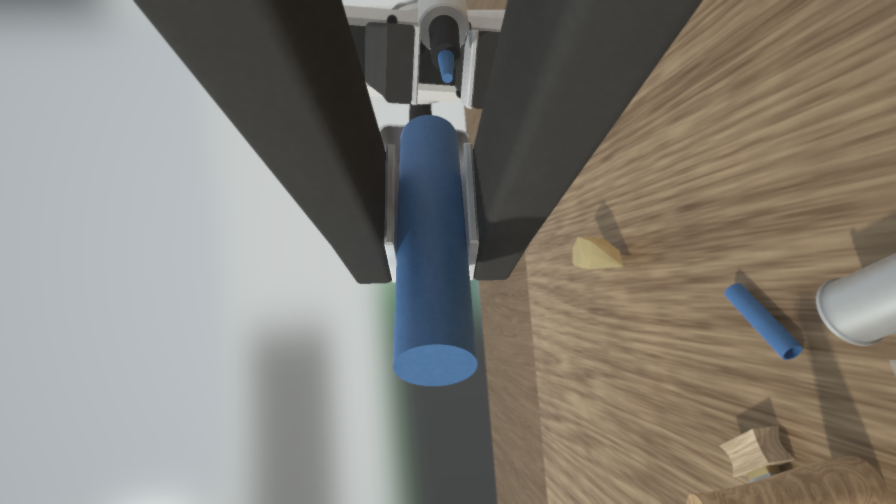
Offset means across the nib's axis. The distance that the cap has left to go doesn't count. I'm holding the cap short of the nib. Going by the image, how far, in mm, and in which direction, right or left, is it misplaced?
5.2 mm, left

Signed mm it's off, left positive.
5.2 mm

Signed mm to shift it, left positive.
-5.2 mm
